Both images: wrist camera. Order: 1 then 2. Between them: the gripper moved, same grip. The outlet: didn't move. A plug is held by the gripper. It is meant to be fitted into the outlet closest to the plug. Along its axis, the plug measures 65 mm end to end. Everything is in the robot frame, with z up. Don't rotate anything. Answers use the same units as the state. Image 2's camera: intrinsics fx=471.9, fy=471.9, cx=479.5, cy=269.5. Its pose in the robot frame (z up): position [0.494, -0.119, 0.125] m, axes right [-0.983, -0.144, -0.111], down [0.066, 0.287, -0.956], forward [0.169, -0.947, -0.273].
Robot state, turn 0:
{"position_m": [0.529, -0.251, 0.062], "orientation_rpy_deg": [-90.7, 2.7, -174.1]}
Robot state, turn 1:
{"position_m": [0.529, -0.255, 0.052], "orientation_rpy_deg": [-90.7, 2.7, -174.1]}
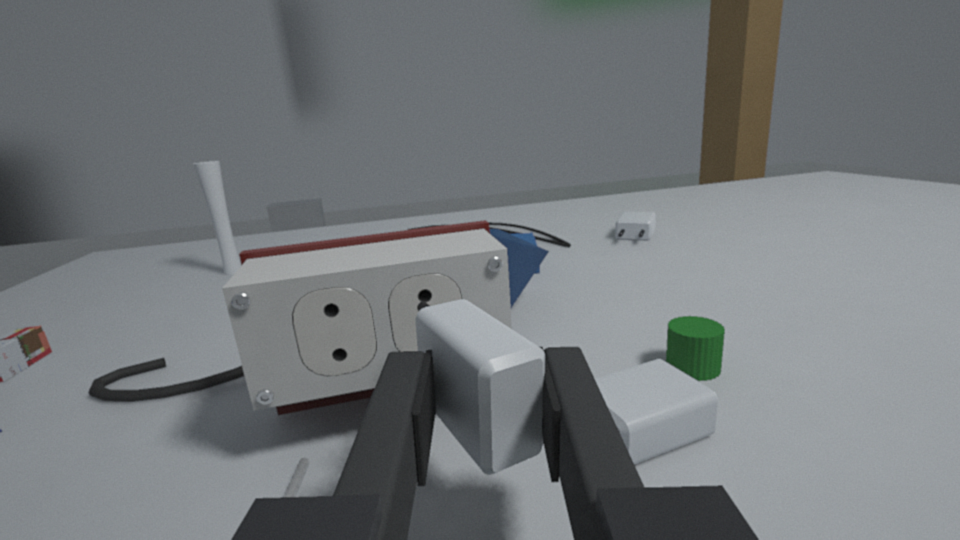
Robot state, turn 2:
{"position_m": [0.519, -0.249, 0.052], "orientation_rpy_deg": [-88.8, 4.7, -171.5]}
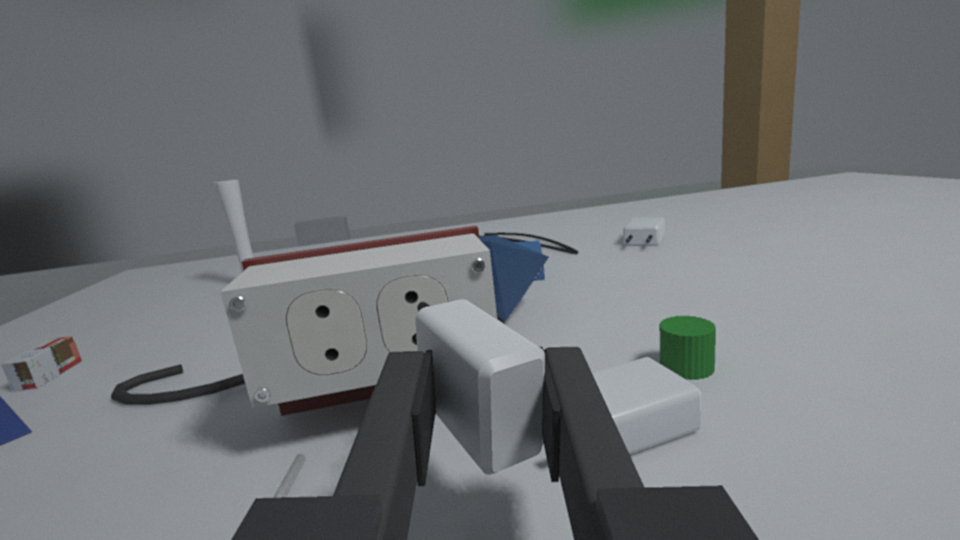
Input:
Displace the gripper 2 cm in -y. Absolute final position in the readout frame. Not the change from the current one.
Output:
[0.519, -0.269, 0.052]
